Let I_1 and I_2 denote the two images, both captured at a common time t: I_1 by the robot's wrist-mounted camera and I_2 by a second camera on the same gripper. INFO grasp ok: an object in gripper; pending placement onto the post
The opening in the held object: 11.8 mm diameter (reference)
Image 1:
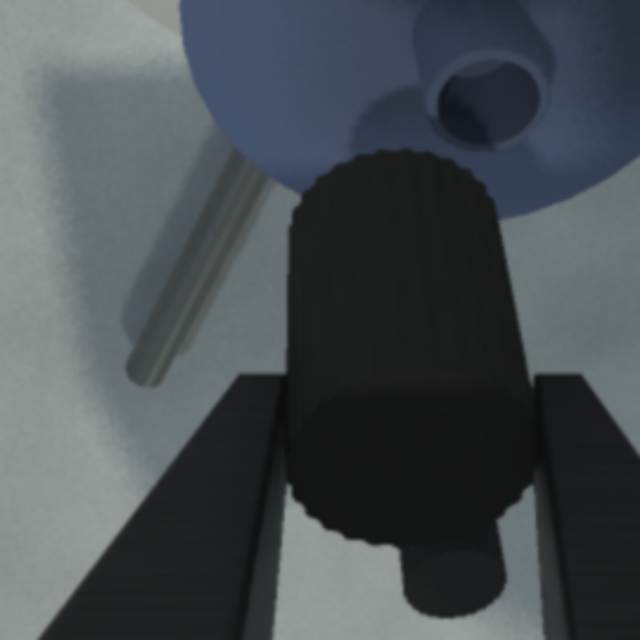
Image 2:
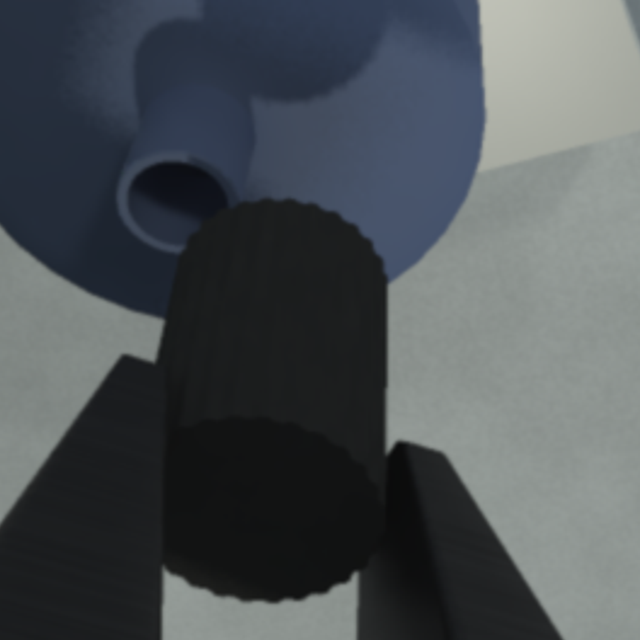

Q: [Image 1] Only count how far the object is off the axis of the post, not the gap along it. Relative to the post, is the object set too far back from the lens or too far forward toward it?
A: Too far back from the lens, 3 mm.
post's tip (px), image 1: (488, 103)
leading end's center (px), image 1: (394, 232)
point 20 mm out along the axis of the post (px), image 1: (533, 279)
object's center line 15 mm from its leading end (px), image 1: (408, 389)
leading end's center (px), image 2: (281, 284)
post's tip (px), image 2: (177, 204)
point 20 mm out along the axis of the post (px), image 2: (126, 382)
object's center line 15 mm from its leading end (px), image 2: (263, 440)
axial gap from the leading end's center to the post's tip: 10 mm
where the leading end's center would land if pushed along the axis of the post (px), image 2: (294, 206)
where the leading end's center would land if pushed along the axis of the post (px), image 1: (383, 153)
